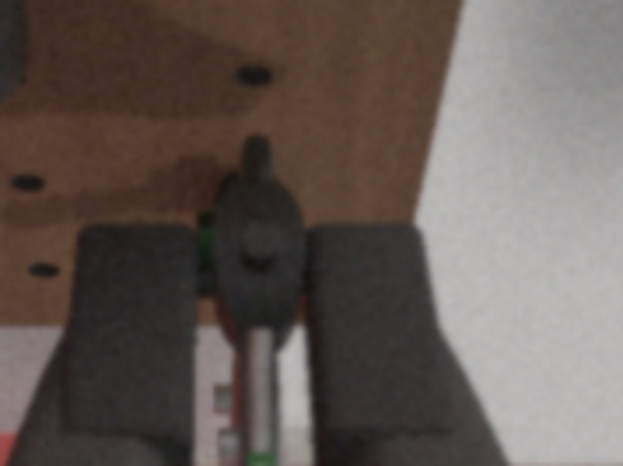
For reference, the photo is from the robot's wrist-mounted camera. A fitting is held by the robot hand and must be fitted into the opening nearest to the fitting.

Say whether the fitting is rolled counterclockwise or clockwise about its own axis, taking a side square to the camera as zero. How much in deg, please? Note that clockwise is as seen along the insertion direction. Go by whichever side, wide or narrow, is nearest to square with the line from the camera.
Hard to tell from this view: somewhere between 26° clockwise and 11° counterclockwise. I'd look again from closer, or from another side.
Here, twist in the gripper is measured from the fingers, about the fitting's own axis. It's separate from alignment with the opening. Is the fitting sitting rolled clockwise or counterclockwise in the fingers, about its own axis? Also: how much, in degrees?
Can't tell exactly from this view: probably between 26° clockwise and 11° counterclockwise. A closer look or another angle would help.
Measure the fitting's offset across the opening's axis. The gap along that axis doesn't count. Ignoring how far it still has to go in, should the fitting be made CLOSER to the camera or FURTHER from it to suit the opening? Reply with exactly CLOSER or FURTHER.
FURTHER
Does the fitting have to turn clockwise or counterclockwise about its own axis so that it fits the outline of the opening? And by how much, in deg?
Hard to tell from this view: somewhere between 18° clockwise and 19° counterclockwise. A closer look or another angle would help.
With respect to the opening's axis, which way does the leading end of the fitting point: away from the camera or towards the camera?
Away
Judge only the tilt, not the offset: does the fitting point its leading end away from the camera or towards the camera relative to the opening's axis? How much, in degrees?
Away, 2°
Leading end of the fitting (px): (256, 141)
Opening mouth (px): (252, 76)
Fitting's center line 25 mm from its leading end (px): (259, 424)
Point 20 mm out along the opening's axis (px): (255, 292)
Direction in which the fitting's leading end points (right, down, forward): [0.00, -0.83, 0.55]
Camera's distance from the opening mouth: 17.6 cm
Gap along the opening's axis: 6.9 mm
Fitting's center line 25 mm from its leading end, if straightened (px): (260, 429)
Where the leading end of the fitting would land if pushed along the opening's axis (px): (255, 69)
